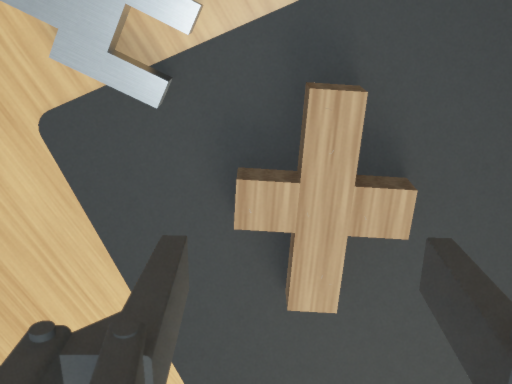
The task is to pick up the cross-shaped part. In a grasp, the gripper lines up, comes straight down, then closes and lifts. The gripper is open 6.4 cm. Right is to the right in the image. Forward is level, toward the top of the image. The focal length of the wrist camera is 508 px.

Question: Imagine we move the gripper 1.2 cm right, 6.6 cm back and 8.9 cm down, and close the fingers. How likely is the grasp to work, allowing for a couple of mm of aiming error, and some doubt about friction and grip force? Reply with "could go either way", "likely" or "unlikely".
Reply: likely

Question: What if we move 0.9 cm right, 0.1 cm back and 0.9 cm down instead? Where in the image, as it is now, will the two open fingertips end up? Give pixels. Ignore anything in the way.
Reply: (224, 251) and (444, 253)

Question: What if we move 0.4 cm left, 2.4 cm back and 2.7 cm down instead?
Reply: (189, 286) and (378, 288)
